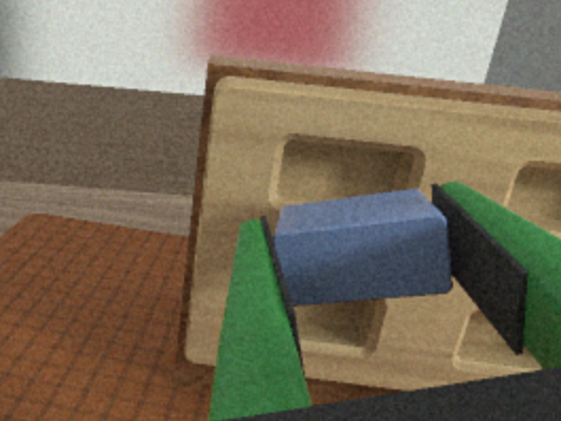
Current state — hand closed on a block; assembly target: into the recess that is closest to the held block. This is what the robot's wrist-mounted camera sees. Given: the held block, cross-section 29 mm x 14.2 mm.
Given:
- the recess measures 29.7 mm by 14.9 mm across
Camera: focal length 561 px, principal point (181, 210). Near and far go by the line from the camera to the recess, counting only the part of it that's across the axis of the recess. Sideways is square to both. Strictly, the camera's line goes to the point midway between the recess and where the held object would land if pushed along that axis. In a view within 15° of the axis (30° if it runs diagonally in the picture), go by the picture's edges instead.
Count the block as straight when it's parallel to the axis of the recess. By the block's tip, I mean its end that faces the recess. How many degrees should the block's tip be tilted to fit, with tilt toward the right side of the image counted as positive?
-3.1°

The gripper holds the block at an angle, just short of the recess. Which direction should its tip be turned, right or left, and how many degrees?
Left, 3.1 degrees

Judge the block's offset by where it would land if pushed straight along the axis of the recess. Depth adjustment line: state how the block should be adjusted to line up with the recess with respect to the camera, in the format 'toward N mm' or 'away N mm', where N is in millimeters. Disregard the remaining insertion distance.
toward 6.0 mm

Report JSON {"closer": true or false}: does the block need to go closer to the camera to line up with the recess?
{"closer": true}

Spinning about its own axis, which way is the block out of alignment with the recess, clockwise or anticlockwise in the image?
It's out anticlockwise.

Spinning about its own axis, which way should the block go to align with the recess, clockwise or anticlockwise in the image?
It should go clockwise.

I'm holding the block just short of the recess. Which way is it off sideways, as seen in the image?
Left.

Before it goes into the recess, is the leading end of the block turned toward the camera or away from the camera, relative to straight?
away

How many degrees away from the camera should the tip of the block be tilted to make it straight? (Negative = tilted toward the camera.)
-11.7°
